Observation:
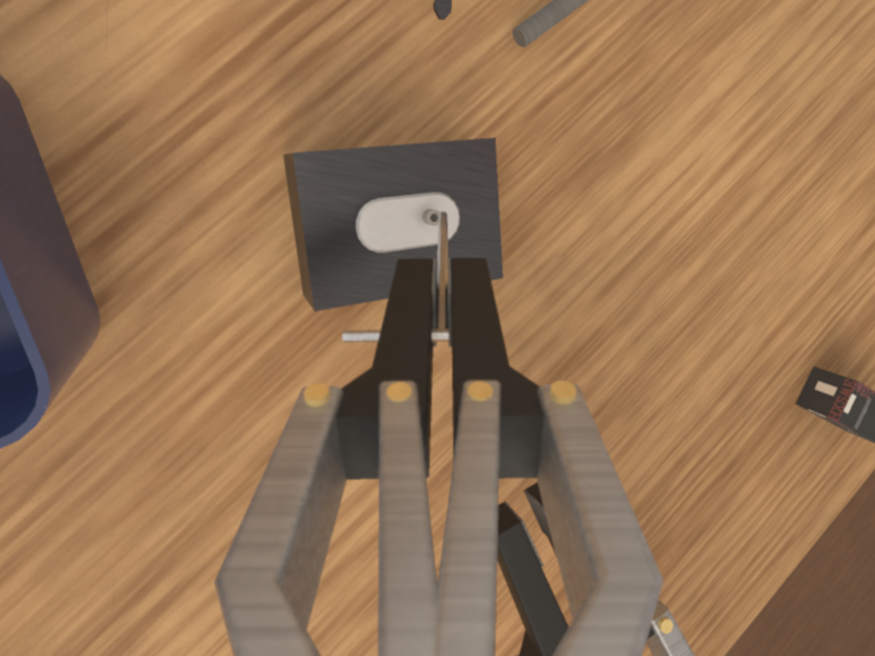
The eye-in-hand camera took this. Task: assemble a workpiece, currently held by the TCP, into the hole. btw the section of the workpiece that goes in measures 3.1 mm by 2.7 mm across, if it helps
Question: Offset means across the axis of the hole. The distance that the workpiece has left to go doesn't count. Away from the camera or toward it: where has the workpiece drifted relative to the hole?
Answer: Toward it
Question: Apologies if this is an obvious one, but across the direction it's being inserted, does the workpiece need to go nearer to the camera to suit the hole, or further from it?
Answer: further
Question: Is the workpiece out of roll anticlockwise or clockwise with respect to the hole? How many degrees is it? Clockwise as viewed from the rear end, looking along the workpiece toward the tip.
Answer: Hard to tell from this view: somewhere between 21 degrees clockwise and 9 degrees anticlockwise. A closer look or another angle would help.
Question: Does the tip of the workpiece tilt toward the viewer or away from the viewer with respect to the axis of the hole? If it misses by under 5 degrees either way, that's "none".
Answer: Away
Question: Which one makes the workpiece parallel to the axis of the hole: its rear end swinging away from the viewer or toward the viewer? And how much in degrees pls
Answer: 17 degrees away
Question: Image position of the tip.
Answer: (443, 214)
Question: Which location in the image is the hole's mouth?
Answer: (434, 217)
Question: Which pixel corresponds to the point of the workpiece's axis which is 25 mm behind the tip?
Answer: (442, 249)
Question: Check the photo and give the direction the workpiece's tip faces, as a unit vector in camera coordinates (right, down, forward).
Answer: [0.00, -0.53, 0.85]
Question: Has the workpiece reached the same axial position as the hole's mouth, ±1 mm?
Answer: No
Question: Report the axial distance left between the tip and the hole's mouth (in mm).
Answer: 11
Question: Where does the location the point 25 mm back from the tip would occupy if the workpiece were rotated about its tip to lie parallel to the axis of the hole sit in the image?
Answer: (474, 221)
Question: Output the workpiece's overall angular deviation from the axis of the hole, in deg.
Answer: 30
